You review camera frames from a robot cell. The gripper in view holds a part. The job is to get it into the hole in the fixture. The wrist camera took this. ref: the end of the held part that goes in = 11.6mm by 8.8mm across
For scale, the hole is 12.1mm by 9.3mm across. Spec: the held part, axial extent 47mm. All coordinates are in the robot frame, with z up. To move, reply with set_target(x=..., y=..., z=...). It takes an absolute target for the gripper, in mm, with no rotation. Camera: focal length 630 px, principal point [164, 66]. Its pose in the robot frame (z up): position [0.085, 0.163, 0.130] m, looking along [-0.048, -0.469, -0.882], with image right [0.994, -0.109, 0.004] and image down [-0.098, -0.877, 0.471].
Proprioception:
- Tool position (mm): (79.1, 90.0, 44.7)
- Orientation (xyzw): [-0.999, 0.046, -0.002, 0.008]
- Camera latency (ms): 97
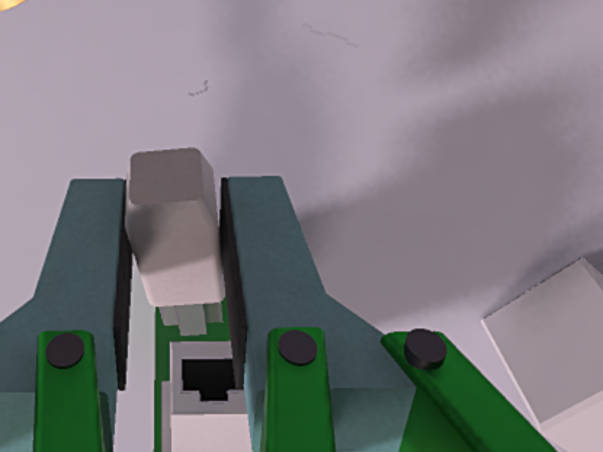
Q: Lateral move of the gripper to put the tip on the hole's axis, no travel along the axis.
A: set_target(x=82.7, y=89.7, z=51.3)
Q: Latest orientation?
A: [-0.999, 0.046, -0.002, 0.008]
